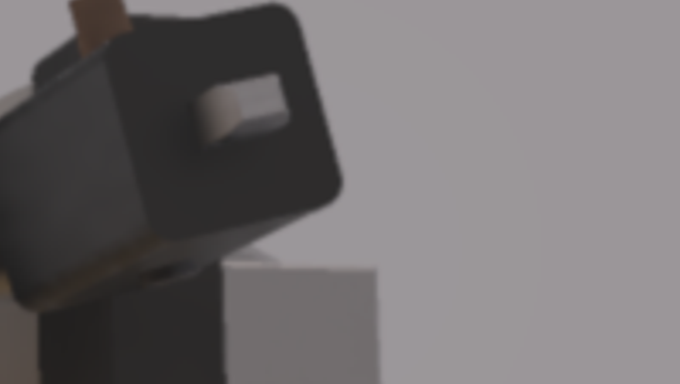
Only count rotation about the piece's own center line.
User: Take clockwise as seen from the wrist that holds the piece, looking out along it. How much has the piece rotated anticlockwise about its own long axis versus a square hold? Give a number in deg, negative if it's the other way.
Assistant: -14
